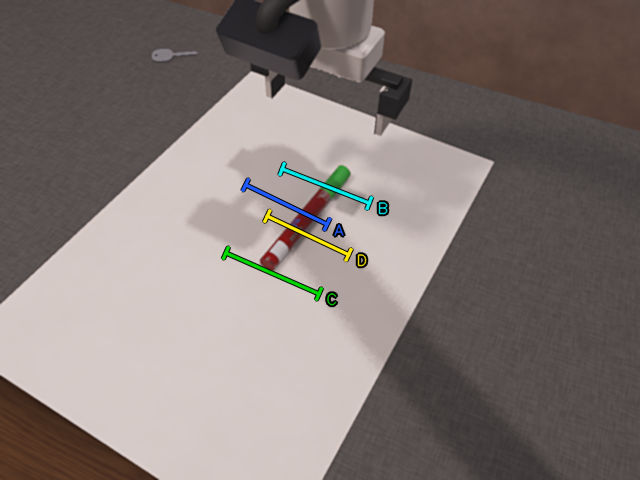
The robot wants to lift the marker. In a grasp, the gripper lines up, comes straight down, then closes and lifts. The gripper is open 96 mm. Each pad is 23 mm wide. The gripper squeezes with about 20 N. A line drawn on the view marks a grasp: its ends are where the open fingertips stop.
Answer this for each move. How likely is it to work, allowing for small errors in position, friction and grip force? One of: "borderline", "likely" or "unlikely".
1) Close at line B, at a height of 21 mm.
unlikely
